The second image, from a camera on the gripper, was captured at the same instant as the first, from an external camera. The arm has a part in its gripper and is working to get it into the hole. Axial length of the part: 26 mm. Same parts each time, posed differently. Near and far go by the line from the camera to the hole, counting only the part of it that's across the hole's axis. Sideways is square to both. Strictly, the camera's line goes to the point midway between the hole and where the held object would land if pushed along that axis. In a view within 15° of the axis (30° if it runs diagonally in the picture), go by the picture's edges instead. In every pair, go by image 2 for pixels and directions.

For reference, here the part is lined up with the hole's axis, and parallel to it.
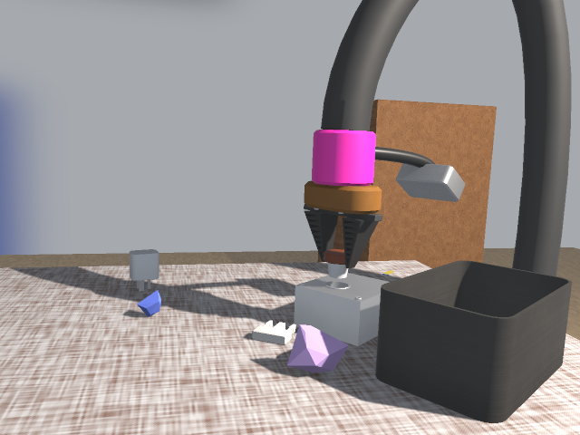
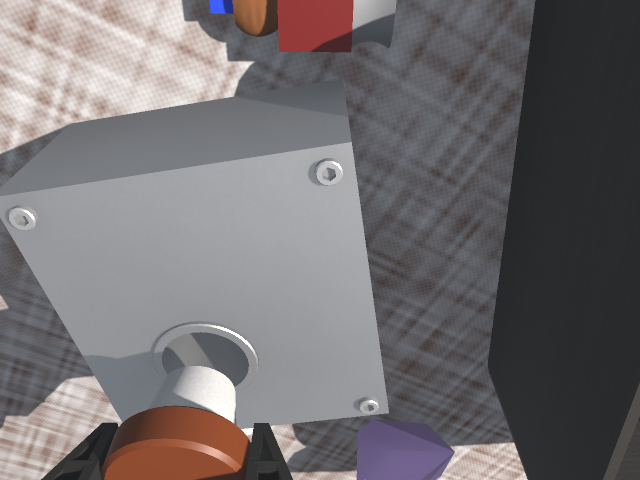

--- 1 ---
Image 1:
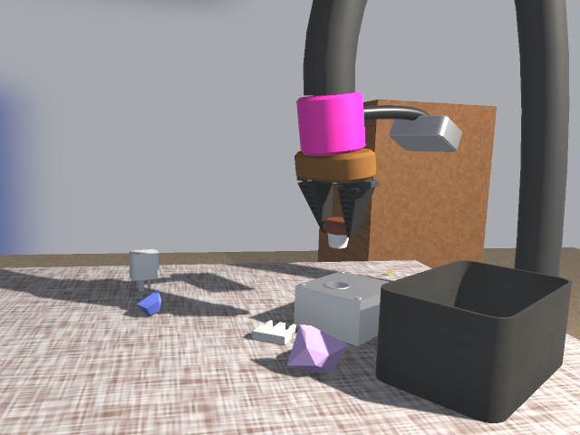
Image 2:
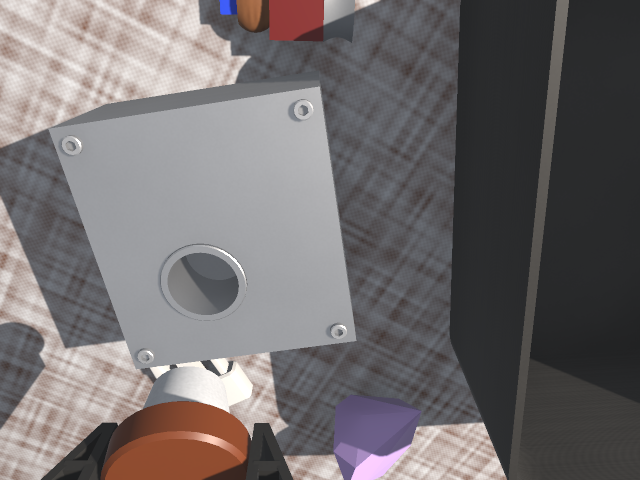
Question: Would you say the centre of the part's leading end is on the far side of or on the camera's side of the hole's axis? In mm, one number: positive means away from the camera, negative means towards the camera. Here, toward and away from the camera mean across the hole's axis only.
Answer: 5

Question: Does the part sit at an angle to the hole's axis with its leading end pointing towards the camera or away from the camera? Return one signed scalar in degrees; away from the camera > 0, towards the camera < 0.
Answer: -3.3

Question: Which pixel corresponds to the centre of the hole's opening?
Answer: [203, 284]

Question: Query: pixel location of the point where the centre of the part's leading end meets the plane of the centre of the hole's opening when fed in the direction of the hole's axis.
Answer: [218, 304]

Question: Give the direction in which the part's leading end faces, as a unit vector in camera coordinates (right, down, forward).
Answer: [-0.13, -0.50, 0.86]

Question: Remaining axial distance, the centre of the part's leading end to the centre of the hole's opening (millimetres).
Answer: 43 mm

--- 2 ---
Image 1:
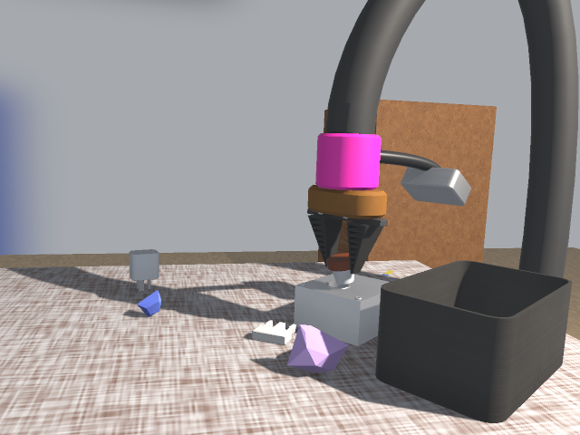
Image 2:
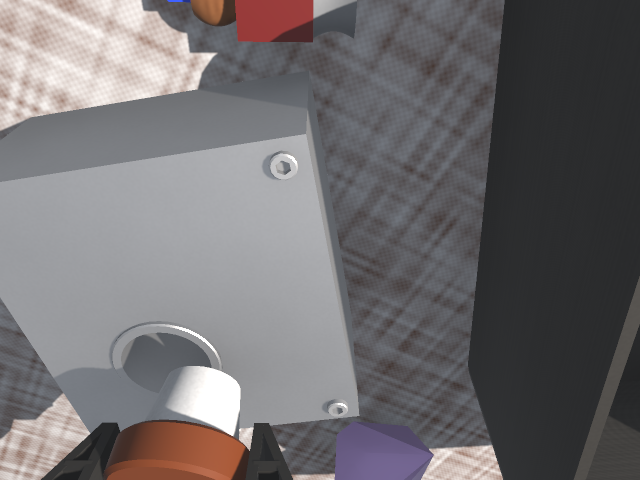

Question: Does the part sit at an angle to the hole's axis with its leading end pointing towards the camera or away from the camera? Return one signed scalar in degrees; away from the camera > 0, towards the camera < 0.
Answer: -12.0

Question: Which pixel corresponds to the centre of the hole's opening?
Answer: [166, 365]

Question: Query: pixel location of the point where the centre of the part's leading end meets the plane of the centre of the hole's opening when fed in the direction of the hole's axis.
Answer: [208, 366]

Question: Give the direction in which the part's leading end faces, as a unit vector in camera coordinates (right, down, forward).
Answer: [0.08, -0.70, 0.71]

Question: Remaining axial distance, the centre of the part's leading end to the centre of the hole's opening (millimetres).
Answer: 6 mm
